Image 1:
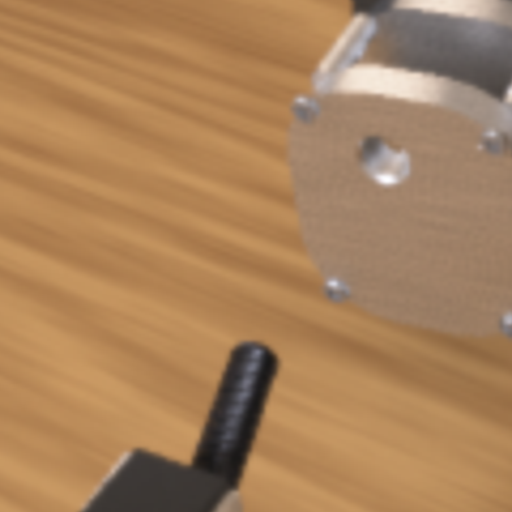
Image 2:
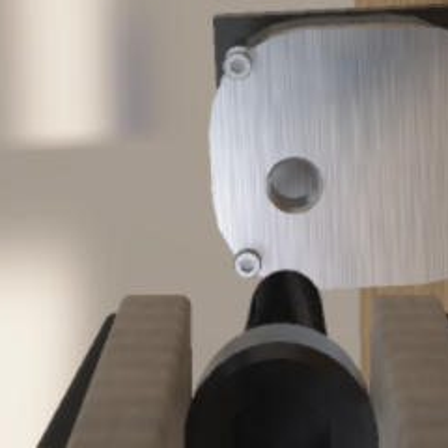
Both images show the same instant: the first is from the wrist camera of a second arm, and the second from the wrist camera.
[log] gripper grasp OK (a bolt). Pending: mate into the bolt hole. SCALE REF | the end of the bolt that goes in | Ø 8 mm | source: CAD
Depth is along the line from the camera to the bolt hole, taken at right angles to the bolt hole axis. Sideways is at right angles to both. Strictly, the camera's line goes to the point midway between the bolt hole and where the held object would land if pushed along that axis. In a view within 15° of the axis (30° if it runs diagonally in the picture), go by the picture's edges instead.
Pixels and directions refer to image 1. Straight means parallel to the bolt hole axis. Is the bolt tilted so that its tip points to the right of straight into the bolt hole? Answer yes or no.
no
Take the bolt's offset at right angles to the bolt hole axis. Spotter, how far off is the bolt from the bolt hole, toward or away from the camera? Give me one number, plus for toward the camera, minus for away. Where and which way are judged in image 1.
+2.8 mm
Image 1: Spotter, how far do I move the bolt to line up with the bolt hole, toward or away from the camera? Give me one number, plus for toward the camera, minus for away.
-2.8 mm
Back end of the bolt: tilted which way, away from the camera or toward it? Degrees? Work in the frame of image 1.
Toward the camera, 7.0°
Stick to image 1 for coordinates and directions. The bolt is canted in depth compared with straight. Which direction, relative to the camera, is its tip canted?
Away from the camera
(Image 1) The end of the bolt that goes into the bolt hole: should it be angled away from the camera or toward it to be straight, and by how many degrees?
Toward the camera, 7.0°
